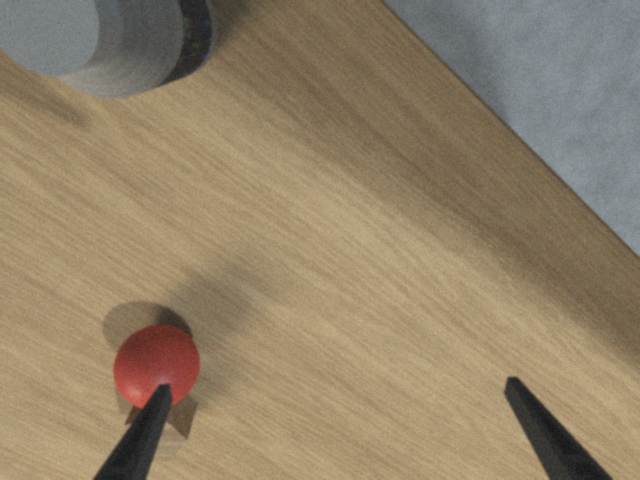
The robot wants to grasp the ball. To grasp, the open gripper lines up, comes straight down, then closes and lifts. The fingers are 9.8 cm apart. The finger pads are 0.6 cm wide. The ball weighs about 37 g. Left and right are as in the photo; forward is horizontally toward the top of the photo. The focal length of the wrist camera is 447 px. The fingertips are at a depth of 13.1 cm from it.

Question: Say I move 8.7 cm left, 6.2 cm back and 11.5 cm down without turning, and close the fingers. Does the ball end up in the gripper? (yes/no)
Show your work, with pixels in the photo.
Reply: Open fingertips: [87, 334] and [258, 331]
Their height above the table: 2.6 cm
Way in: clear.
The fingers overlap it by 0.9 cm from their tips.
They only catch its edge, so the first finger pushes it aside.
Answer: no
